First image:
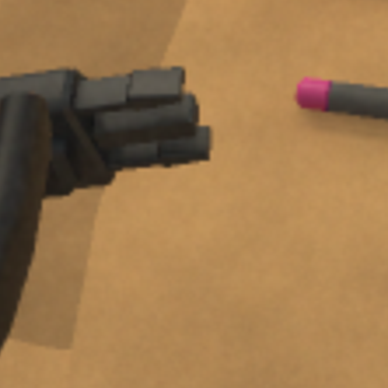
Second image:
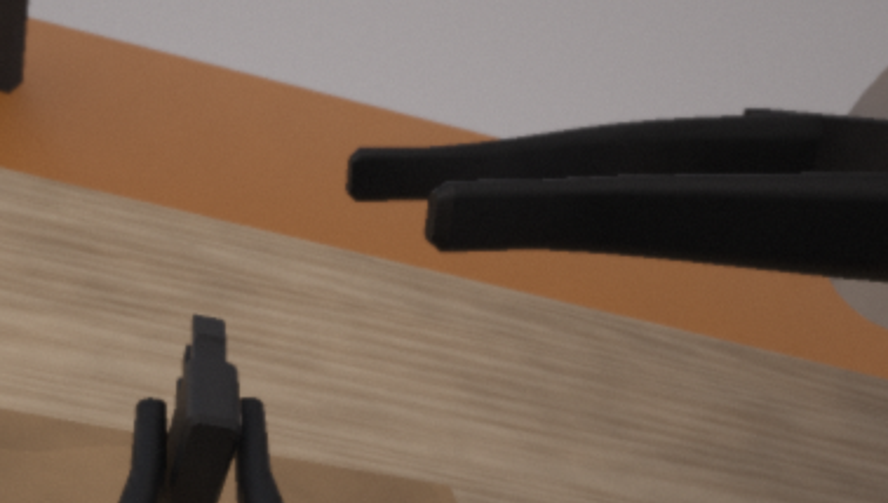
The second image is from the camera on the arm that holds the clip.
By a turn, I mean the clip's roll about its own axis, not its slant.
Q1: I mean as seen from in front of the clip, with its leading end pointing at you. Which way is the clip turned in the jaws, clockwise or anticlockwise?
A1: anticlockwise
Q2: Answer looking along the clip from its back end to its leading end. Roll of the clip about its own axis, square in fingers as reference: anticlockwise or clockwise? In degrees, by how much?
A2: 13 degrees clockwise
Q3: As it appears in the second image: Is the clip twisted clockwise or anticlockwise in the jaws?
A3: clockwise
